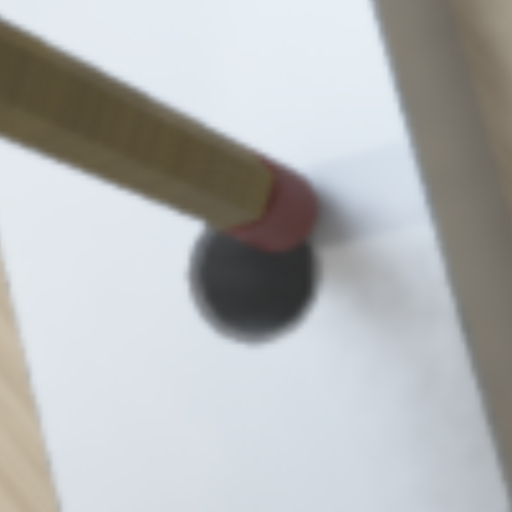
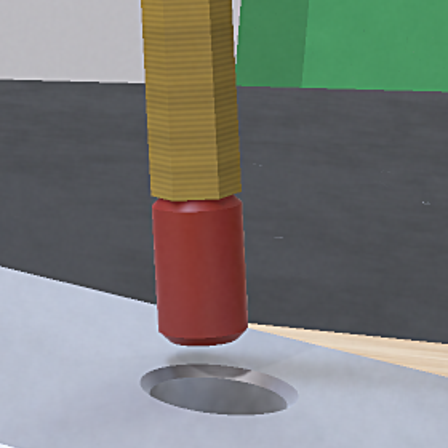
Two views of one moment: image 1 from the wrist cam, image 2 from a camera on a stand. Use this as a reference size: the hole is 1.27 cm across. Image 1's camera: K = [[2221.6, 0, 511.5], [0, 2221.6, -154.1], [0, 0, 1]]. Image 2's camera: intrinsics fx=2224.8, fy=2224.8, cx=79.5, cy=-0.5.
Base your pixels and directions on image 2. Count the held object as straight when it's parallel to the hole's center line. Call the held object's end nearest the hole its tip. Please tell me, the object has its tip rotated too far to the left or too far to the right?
Too far to the right.

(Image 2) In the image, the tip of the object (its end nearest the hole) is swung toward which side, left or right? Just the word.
right

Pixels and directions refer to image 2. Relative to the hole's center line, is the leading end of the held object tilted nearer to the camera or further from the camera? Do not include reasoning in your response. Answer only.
nearer

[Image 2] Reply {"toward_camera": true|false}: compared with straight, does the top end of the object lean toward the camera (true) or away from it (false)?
{"toward_camera": false}

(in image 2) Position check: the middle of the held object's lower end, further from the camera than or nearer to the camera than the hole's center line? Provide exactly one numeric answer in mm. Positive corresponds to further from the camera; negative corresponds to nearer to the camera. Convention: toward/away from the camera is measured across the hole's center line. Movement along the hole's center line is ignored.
7.1

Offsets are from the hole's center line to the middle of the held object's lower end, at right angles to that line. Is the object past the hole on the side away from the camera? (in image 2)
Yes

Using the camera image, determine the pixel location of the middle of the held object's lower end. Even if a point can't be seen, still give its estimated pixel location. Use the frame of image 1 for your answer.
[282, 210]

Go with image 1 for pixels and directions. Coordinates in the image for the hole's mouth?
[254, 272]

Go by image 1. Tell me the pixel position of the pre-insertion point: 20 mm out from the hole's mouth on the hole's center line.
[188, 273]

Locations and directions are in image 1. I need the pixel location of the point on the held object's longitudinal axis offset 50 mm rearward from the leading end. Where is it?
[73, 112]

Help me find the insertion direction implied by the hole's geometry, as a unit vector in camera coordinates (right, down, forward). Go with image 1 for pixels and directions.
[0.21, 0.18, 0.96]

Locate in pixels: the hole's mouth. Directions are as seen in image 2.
[219, 388]

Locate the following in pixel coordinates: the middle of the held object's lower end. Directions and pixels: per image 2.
[203, 338]

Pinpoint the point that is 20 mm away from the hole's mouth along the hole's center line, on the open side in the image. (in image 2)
[237, 176]

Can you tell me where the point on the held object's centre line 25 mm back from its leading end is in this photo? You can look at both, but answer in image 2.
[190, 76]

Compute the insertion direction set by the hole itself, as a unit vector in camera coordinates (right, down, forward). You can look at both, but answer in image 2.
[-0.07, 0.99, 0.14]

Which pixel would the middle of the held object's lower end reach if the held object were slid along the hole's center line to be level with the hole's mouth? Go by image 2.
[201, 364]

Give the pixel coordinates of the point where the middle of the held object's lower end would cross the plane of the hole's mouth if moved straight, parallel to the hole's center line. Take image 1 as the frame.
[290, 211]
